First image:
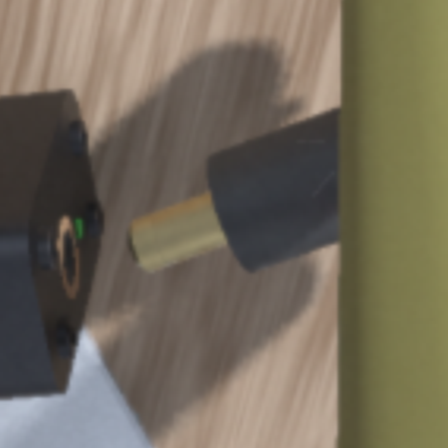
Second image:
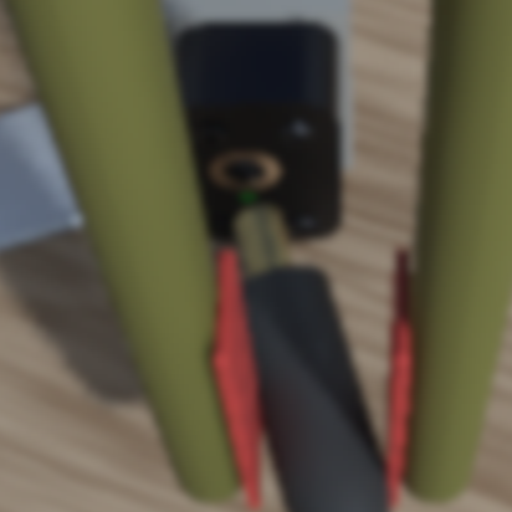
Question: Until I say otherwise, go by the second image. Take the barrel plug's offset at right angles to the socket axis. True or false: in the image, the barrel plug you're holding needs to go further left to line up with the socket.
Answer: True

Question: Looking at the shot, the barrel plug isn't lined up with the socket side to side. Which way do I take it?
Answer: Left

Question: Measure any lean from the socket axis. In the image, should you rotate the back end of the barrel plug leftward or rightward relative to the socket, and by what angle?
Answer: Leftward, 16°

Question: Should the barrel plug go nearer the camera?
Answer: No

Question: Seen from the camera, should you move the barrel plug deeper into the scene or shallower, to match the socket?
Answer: Deeper

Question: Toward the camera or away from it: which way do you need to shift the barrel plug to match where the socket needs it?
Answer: Away
